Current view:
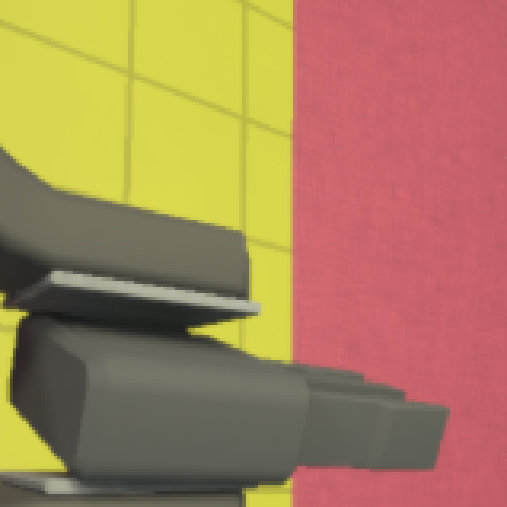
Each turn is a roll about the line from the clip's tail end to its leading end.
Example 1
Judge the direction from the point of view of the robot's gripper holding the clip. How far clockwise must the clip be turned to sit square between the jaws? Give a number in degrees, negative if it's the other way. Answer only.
-17.6
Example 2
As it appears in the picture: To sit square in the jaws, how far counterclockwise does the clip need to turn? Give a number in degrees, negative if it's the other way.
+17.6
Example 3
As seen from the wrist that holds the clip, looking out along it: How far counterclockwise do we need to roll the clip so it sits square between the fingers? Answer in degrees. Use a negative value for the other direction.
+17.6
